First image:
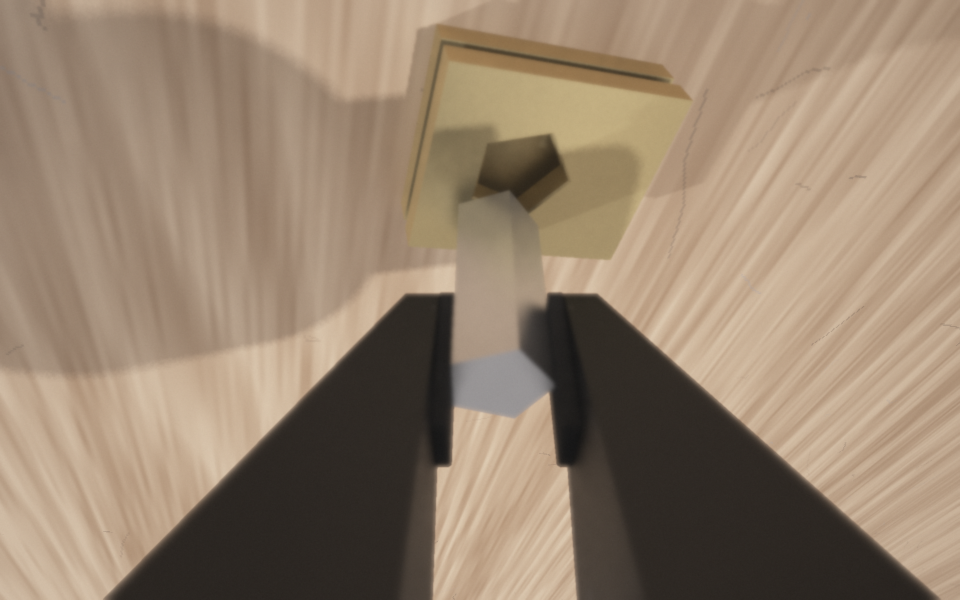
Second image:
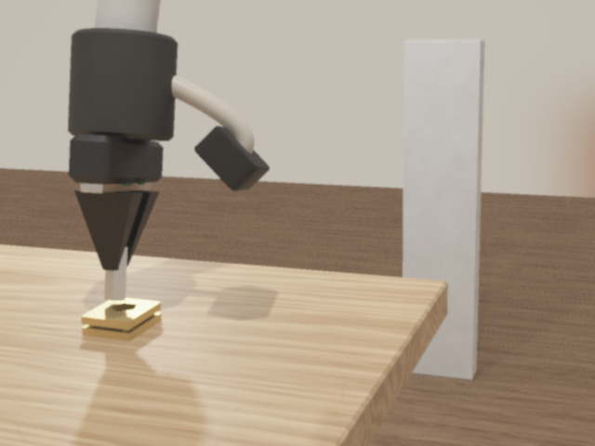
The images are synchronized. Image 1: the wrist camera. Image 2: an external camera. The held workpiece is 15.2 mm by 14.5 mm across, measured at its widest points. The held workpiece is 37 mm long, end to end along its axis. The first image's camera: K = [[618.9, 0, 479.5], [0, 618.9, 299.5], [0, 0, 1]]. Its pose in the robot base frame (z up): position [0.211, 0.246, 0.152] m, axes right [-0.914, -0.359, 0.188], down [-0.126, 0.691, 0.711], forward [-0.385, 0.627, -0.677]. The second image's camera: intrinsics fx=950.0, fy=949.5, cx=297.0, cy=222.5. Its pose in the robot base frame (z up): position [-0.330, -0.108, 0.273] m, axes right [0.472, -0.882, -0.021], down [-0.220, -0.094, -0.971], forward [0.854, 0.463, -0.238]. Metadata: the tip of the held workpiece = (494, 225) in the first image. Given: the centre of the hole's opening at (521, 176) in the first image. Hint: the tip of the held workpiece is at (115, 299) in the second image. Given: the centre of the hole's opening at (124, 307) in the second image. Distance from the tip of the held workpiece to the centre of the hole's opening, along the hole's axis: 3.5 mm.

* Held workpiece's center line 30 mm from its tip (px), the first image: (497, 346)
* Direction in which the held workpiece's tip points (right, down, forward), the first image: [0.00, -0.69, 0.73]
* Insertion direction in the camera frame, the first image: [-0.19, -0.71, 0.68]
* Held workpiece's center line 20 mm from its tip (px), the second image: (117, 271)
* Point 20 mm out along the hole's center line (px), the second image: (122, 279)
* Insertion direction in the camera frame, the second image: [0.02, 0.97, 0.24]
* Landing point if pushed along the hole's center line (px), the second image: (116, 304)
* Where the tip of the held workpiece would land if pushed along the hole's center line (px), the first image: (490, 213)
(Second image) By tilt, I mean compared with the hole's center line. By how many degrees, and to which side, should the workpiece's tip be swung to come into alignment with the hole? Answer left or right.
6.2 degrees, right
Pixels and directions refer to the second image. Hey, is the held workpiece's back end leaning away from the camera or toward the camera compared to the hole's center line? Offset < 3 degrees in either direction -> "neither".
Away
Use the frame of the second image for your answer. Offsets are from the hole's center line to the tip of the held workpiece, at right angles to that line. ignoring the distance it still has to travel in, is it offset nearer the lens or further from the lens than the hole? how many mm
further from the lens, 7.7 mm
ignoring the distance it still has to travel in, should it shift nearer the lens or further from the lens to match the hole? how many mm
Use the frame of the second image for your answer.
nearer the lens, 7.7 mm
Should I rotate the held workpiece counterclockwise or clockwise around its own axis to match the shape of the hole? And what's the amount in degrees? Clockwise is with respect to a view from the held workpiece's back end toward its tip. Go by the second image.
Clockwise, 14.2 degrees
